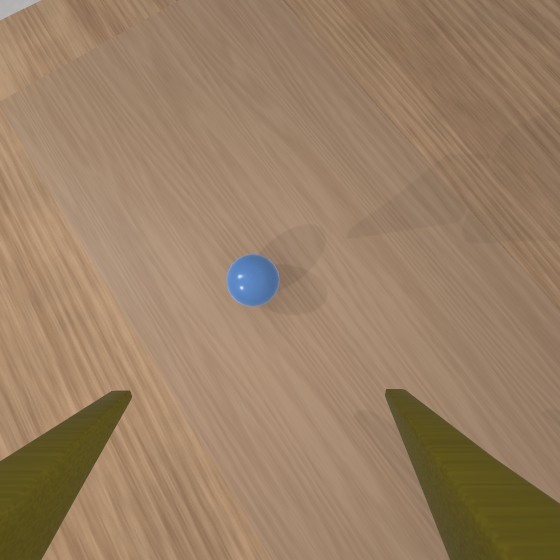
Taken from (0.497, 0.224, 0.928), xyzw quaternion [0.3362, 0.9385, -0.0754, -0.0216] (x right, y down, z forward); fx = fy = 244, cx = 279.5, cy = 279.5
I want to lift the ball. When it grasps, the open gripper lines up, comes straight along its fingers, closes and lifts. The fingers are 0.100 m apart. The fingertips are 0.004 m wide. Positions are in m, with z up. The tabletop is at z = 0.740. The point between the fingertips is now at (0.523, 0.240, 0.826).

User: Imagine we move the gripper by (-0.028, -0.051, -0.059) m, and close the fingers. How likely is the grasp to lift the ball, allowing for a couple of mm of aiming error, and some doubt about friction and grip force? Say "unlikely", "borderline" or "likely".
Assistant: borderline

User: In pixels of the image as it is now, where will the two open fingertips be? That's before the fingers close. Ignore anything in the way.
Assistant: (177, 276) and (326, 275)

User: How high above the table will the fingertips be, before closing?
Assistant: 0.027 m

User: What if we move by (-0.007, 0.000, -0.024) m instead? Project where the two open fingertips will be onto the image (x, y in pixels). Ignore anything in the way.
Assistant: (172, 369) and (376, 368)

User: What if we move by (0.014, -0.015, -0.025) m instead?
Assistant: (122, 373) and (323, 371)

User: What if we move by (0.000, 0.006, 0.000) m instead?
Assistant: (139, 405) and (395, 404)

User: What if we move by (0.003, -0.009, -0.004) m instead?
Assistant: (119, 377) and (360, 376)
